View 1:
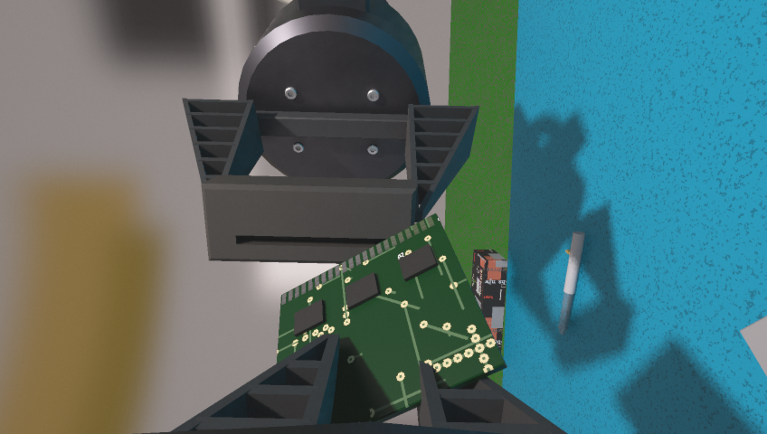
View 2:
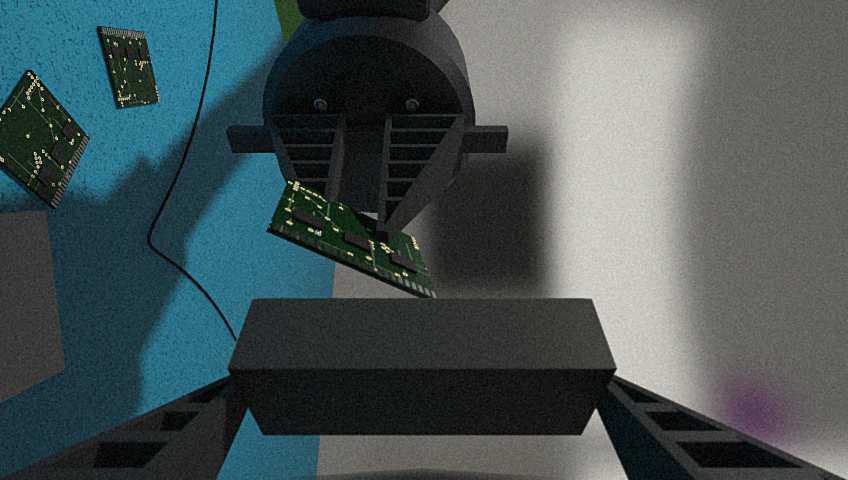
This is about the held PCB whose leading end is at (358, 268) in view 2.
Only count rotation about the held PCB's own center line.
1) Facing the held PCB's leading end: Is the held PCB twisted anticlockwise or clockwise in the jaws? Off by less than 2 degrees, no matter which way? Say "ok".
clockwise
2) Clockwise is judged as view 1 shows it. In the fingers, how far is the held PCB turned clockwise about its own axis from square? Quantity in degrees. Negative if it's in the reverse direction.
-30
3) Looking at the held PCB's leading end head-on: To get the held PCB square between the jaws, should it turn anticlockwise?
yes
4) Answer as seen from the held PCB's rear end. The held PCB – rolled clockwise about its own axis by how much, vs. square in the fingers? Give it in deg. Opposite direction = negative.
-30
